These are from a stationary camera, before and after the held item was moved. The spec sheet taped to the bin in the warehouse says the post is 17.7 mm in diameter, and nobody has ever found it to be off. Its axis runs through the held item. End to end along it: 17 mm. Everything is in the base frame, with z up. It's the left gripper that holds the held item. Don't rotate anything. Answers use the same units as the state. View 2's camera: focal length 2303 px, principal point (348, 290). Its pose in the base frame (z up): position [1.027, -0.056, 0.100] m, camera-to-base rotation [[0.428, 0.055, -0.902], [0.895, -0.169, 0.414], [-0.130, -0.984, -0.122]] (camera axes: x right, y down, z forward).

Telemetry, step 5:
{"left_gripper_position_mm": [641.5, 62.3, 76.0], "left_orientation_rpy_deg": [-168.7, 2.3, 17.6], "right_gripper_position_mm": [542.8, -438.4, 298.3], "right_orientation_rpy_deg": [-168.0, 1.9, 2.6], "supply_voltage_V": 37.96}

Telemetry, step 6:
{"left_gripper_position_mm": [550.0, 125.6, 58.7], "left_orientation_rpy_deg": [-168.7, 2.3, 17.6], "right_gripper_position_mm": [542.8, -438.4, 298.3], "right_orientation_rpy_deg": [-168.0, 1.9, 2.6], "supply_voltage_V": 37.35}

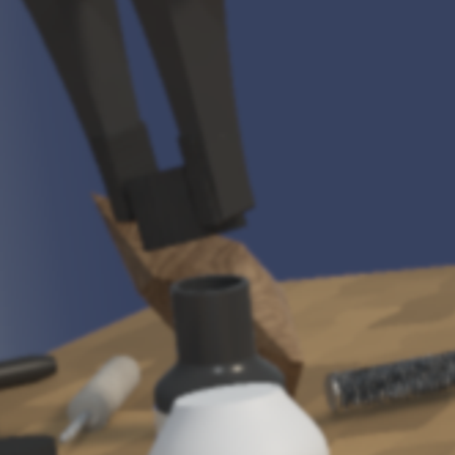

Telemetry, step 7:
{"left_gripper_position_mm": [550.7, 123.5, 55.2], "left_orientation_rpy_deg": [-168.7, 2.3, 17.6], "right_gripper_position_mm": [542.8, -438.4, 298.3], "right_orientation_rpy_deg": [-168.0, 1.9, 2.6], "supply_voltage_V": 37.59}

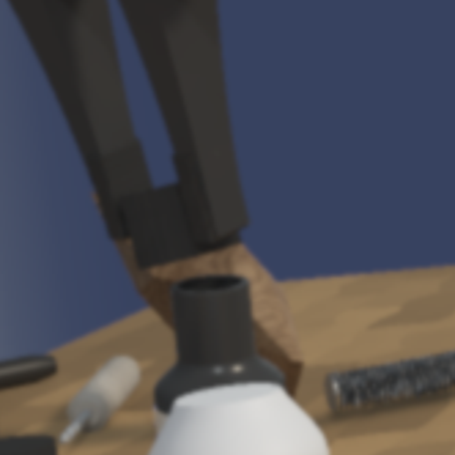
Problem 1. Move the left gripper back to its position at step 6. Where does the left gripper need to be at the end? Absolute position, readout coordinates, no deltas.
[550.0, 125.6, 58.7]
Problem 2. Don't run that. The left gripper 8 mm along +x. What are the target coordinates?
[558.7, 123.5, 55.2]
